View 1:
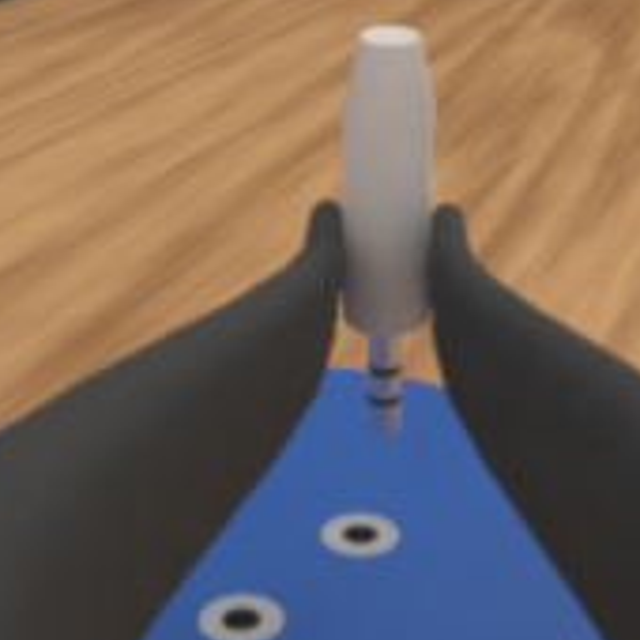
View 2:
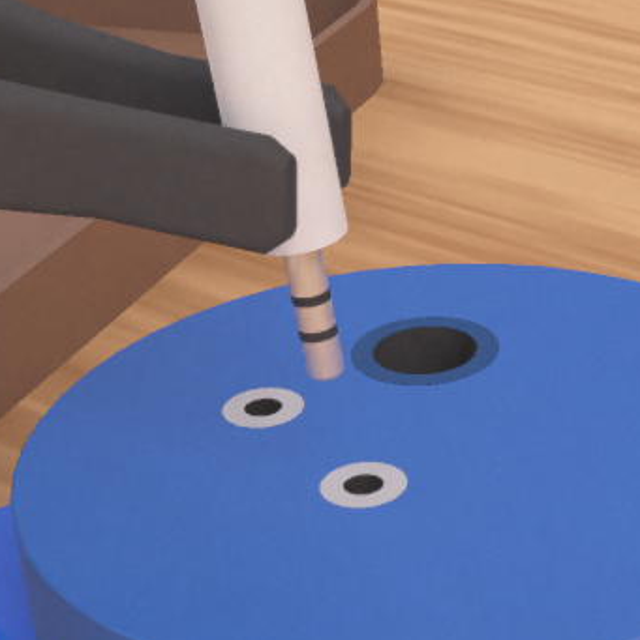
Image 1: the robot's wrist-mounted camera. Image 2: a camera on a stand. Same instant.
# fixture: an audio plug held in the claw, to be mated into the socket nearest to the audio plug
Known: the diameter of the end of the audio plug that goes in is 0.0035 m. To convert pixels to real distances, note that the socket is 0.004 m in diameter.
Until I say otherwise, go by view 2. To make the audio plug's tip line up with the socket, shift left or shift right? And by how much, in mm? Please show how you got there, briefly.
Tip at (327, 375), socket at (363, 484)
Gap along the axis ≈ 12.8 mm
Pushed straight in, it lands at (339, 494)
Its miss has a component of 24.9 px left
Scale that way ≈ 10.53 px/mm
Offset = 24.9 / 10.53 = 2.4 mm
So: right, 2.4 mm
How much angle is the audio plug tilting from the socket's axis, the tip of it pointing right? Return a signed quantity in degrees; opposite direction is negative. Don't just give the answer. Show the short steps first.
Tip at (327, 375)
30 mm back along its center line: (263, 63)
If it were straight, that would be at (295, 64)
The difference has a component of 32.1 px left
At about 11.8 px/mm, that's 32.1 / 11.8 = 2.7 mm
Its rear end leans asin(2.7 / 30) = 5° that way, so its tip points right
So: 5
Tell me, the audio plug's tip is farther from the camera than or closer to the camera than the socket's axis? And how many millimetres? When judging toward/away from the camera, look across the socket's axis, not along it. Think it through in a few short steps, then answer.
View 2: tip at (327, 375), socket at (363, 484)
View 1: tip at (383, 432), socket at (360, 534)
Let g be the gap along the axis, d the offset away from view 2's camera, and s the offset to the right in view 2
s ≈ -2.4 mm
In view 2 it looks 10.3 mm out along the axis: 0.86 g + 0.51 d = 10.3
In view 1 it looks 2.3 mm across the axis (right is positive): -0.9 d - 0.44 s = 2.3
Solving: g = 12.8 mm, d = -1.4 mm
So: closer, 1.4 mm
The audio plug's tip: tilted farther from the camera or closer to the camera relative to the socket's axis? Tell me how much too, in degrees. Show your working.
If it were straight, the audio plug would be seen about 62° from end-on
It's seen about 65° from end-on
Its rear end leans 65 - 62 = 3° farther from the camera, so its tip points closer to the camera
So: closer, 3°
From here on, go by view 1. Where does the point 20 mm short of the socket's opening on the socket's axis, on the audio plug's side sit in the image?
(363, 363)
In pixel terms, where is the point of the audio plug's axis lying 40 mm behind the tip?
(389, 78)
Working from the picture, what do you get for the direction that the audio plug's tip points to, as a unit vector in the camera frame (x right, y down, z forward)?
[-0.01, 0.95, 0.32]
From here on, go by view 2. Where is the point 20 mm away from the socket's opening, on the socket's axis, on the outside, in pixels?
(345, 296)
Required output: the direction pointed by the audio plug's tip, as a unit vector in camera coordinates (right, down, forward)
[0.15, 0.88, 0.45]
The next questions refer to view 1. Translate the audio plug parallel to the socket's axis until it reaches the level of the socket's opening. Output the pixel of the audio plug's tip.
(381, 542)
